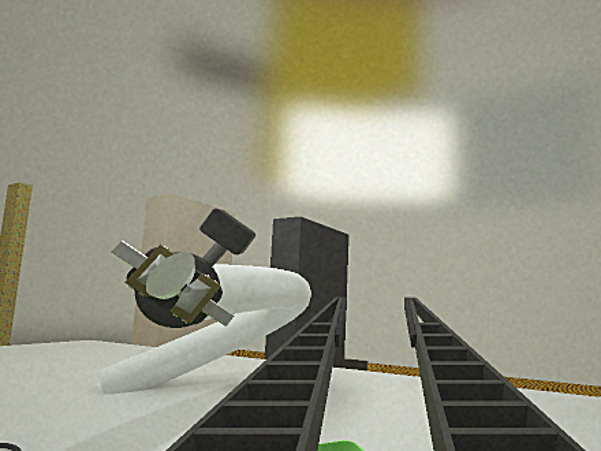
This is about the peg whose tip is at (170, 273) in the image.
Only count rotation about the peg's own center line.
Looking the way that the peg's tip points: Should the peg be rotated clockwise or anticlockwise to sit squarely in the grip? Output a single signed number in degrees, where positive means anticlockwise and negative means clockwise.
-5
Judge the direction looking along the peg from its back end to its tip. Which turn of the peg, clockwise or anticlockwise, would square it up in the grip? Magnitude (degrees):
5 deg clockwise
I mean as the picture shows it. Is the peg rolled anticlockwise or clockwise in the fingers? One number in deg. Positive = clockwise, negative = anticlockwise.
5
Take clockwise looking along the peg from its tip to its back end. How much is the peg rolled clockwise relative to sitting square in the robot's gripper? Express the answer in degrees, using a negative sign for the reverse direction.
5
